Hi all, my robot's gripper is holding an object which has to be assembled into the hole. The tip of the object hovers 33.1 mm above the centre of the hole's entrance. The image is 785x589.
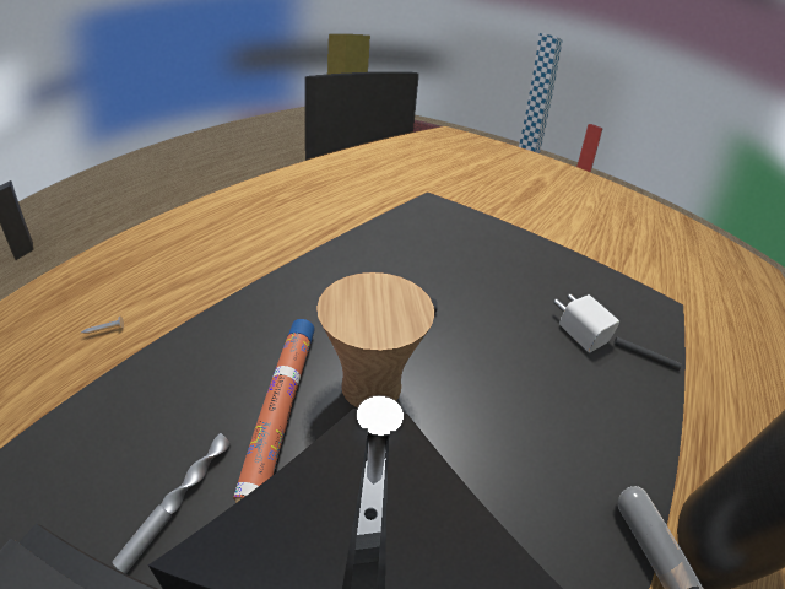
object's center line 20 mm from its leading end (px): [376, 456]
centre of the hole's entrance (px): [370, 513]
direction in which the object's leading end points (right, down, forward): [-0.08, 0.78, 0.62]
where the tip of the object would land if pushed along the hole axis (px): [370, 513]
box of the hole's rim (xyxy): [364, 508, 377, 519]
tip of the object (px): [373, 483]
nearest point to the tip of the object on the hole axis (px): [373, 483]
